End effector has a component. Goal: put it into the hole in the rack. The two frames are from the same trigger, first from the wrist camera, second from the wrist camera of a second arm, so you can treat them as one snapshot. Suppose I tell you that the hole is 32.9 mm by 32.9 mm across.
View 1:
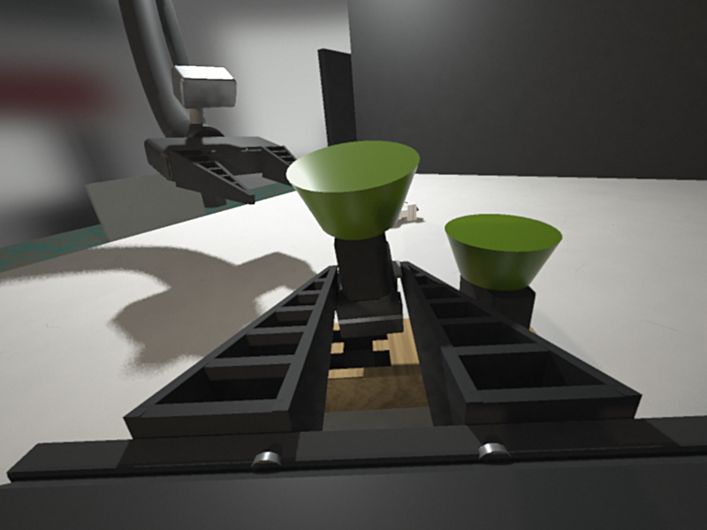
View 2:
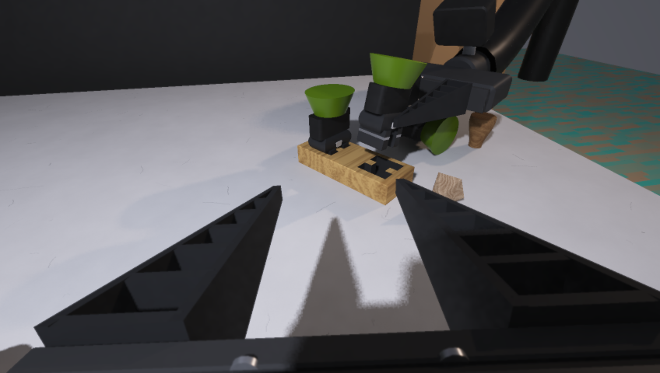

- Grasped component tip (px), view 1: (371,314)
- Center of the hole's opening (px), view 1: (358,346)
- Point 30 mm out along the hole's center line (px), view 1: (353,298)
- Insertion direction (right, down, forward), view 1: [0.07, 0.91, 0.41]
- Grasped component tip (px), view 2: (377,143)
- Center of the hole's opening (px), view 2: (380,166)
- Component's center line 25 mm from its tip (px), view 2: (383,118)
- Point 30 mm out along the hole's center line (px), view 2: (383,138)
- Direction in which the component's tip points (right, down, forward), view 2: [-0.16, 0.88, 0.46]
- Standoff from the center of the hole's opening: 21.3 mm
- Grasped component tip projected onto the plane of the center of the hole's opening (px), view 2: (375,162)
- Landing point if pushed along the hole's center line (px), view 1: (373,348)

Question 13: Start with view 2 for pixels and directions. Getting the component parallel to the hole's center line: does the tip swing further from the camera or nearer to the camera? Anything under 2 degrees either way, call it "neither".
Further

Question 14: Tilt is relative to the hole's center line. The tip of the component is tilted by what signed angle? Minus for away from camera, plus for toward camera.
+8.6°

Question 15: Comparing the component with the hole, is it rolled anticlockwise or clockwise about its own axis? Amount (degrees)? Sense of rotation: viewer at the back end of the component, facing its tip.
0.4 degrees clockwise

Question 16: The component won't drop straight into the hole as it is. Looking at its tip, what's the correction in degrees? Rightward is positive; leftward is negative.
+8.2°

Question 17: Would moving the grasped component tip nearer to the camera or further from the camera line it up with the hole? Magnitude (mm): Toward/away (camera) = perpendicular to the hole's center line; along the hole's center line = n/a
6.4 mm nearer

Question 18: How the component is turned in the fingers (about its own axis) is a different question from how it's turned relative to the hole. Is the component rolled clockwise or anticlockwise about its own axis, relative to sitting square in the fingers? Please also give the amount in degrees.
0.3 degrees anticlockwise

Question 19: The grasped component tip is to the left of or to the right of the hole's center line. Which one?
Left

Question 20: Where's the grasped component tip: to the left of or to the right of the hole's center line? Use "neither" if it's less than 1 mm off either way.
Left

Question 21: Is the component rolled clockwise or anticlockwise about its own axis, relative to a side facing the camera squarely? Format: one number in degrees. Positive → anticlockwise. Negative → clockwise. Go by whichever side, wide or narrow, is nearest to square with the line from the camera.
-30.4

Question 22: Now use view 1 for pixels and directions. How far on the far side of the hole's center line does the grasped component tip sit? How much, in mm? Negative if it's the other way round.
-2.6

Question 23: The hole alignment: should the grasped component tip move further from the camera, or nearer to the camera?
Further
